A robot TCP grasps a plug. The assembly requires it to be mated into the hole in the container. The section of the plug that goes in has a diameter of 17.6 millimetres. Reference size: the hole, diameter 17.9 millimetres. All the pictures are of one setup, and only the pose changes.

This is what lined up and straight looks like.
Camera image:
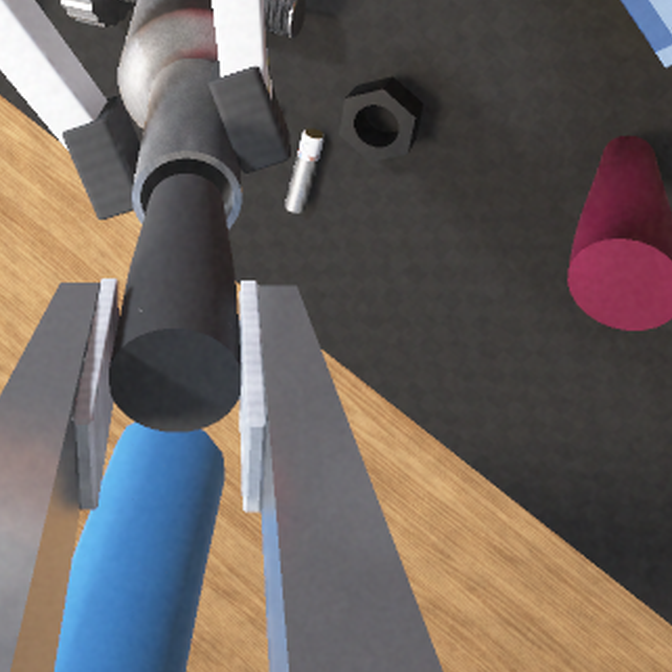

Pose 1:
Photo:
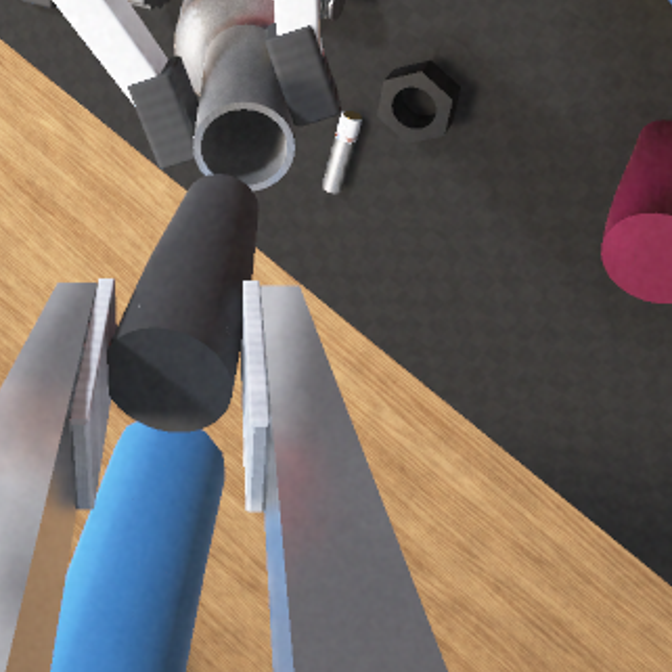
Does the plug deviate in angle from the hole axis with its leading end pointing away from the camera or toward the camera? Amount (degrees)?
1° toward

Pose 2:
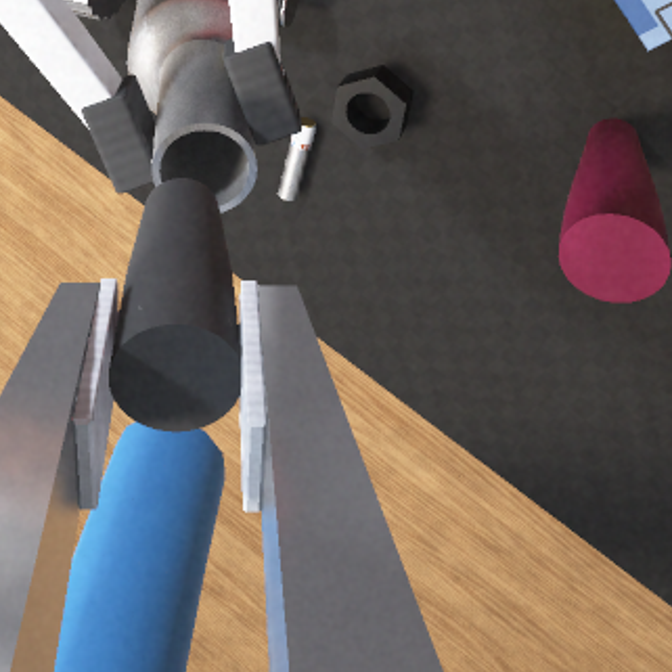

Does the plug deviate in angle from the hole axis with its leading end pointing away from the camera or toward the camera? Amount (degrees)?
2° away

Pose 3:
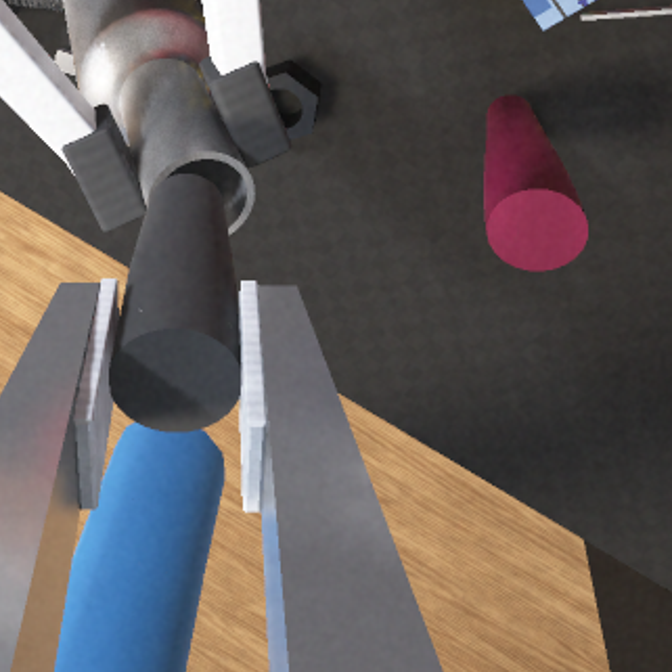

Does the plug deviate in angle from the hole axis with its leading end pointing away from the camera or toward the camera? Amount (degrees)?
4° away

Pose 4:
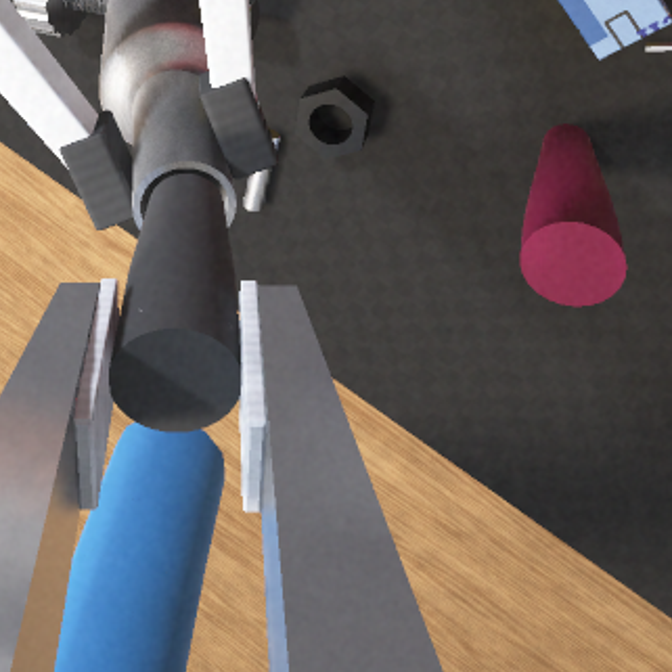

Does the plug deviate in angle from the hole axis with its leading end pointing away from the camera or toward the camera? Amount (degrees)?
0°

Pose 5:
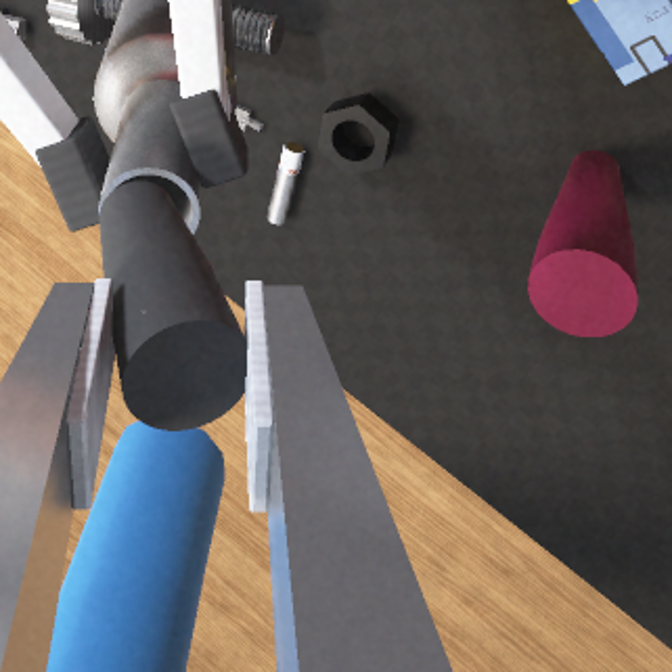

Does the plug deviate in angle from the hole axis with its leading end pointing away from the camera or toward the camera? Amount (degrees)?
4° away

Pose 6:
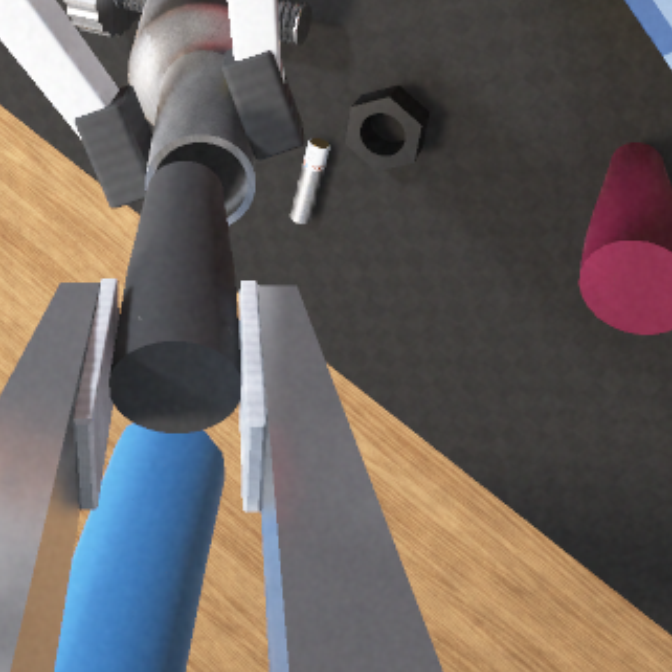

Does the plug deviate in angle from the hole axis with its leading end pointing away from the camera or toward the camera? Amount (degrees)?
8° toward

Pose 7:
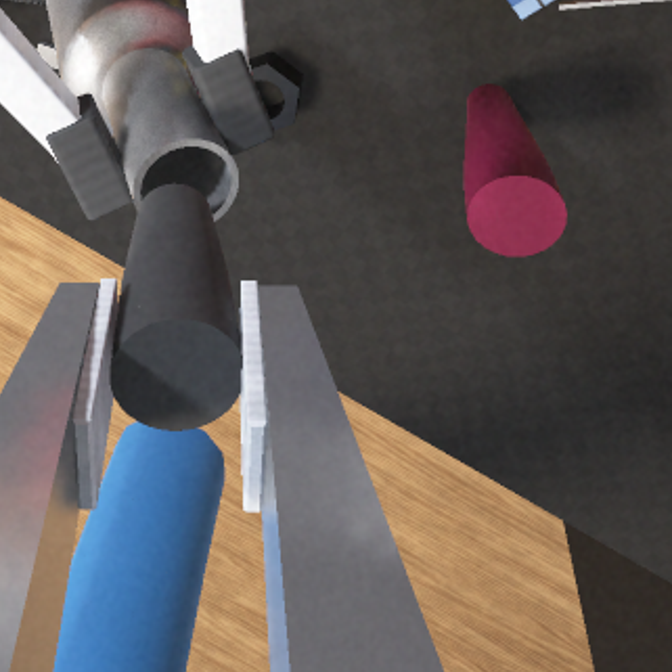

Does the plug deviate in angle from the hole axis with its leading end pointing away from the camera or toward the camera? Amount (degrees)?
8° away
